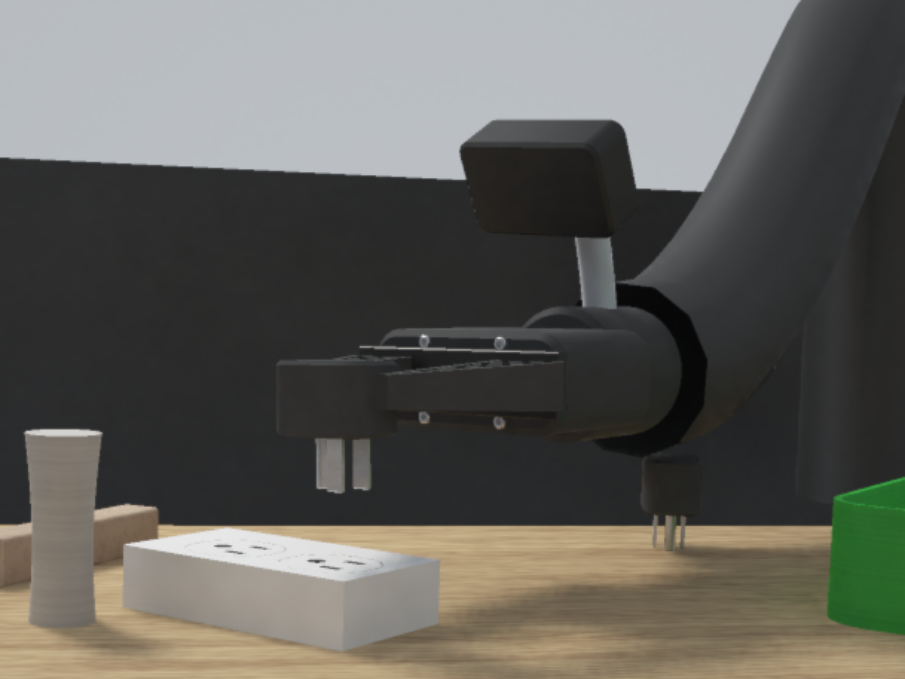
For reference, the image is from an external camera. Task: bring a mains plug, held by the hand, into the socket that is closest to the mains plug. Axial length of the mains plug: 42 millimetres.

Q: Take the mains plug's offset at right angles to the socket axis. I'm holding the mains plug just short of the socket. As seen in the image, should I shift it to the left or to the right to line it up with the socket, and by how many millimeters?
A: To the left, 2 mm

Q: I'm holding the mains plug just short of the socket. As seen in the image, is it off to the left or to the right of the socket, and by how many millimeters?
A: To the right, 2 mm

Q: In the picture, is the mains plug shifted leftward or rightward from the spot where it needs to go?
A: It's shifted rightward.

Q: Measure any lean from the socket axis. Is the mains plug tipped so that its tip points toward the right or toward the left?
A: Its tip points toward the right.

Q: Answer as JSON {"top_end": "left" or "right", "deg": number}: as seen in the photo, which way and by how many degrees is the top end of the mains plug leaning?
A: {"top_end": "left", "deg": 2}

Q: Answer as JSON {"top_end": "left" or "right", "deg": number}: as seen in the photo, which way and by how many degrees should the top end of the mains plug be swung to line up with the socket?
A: {"top_end": "right", "deg": 2}
